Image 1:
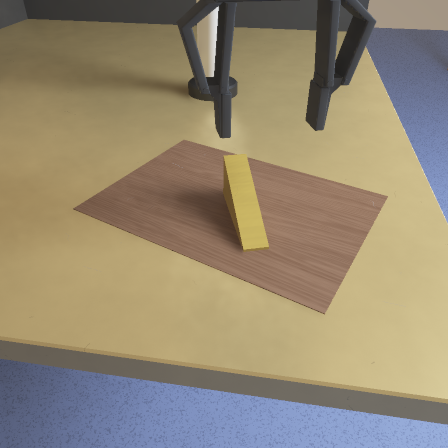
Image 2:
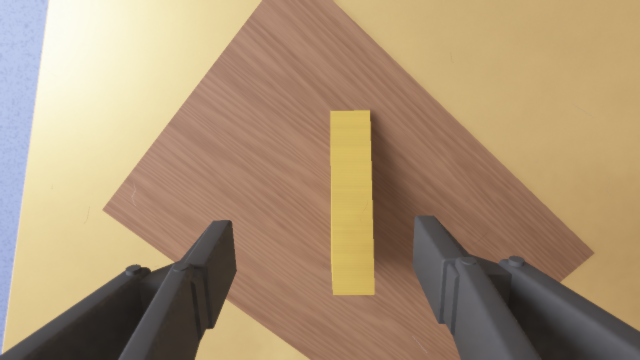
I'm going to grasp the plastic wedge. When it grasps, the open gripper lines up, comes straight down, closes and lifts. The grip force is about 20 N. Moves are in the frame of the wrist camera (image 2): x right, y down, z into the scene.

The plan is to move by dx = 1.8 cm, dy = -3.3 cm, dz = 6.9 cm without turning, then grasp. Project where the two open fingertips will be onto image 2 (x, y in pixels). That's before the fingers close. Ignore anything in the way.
[288, 172] and [414, 169]

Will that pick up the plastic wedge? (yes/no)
no

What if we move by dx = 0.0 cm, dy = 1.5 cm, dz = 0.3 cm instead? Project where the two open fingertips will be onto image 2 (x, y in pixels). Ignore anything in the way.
[236, 278] and [411, 274]

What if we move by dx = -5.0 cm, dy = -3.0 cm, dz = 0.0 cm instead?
[118, 177] and [296, 173]

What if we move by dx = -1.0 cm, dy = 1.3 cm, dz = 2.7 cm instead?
[227, 263] and [380, 259]
